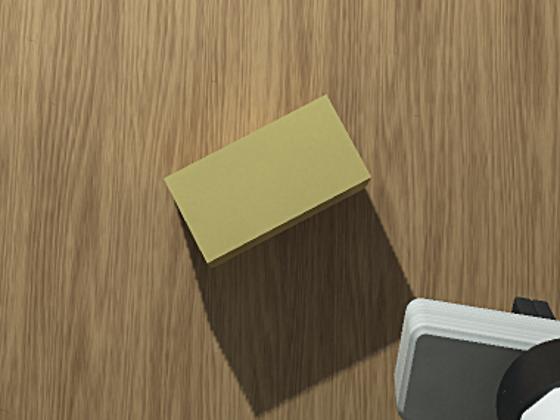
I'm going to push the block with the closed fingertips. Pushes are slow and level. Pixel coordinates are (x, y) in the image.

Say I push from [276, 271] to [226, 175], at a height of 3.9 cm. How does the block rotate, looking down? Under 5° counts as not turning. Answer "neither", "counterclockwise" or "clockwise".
clockwise
